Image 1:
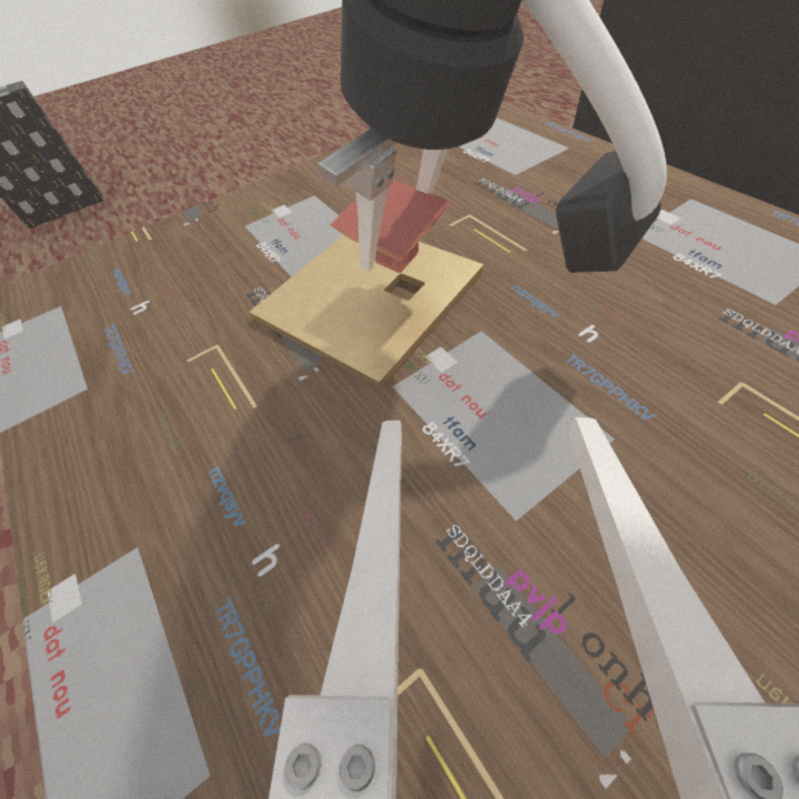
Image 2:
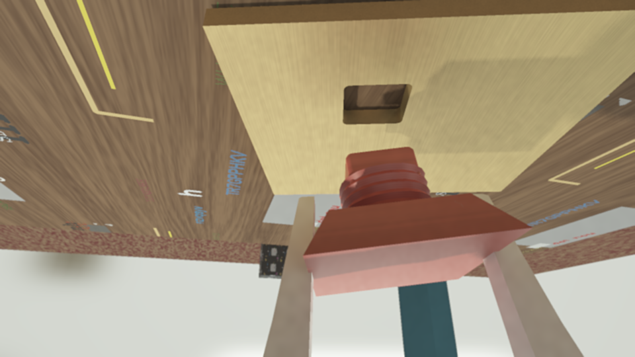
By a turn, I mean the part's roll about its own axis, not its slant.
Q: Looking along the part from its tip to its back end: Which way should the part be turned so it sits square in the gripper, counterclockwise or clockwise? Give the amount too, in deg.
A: 0°
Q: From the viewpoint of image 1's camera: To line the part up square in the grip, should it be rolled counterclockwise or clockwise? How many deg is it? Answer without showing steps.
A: 0°
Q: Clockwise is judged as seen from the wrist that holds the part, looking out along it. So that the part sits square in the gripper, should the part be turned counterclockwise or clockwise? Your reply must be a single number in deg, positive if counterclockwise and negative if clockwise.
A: 0
